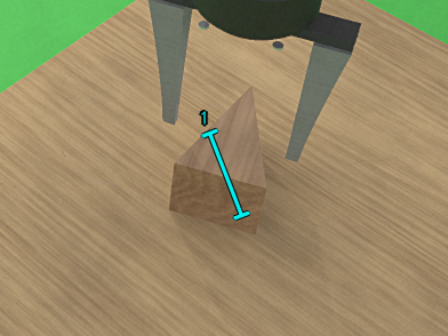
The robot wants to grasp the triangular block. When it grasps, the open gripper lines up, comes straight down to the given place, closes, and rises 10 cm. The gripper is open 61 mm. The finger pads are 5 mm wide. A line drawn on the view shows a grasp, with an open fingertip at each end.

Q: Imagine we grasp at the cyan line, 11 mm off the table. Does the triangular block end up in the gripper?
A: No
